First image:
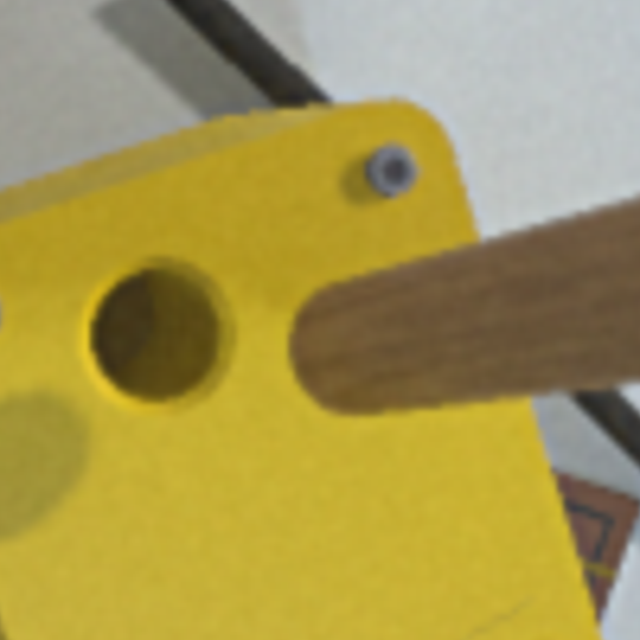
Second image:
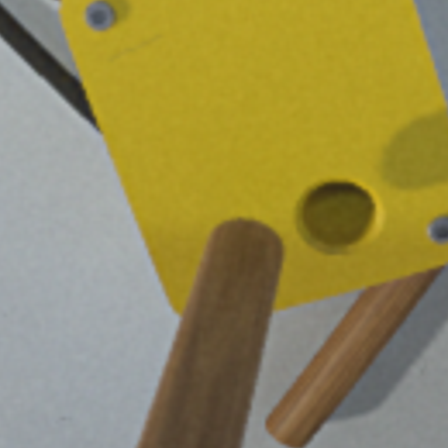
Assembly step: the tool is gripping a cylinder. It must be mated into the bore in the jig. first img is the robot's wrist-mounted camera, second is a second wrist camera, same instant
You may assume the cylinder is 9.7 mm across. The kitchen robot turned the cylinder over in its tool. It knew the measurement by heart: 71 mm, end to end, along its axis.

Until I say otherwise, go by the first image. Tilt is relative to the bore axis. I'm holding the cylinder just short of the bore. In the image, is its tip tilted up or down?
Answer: Down
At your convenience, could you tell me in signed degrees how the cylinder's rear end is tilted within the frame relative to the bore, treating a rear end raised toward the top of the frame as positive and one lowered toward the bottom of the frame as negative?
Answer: +9°
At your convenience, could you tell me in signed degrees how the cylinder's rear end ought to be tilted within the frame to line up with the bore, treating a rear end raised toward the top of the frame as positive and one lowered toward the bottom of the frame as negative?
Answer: -9°
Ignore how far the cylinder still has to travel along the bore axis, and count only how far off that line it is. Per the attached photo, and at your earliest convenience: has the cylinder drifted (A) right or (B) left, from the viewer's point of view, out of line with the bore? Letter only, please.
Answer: A
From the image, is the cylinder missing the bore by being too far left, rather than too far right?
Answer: No
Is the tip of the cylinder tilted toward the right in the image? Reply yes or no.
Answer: no
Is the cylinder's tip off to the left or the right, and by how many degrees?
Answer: The left, 5°
